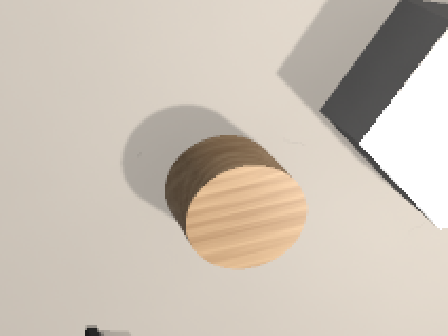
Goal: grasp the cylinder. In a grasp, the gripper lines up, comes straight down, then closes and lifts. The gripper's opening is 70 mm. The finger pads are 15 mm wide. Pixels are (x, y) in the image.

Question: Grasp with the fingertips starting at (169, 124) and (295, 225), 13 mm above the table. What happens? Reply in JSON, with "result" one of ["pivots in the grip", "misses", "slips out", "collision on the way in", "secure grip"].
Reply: {"result": "secure grip"}
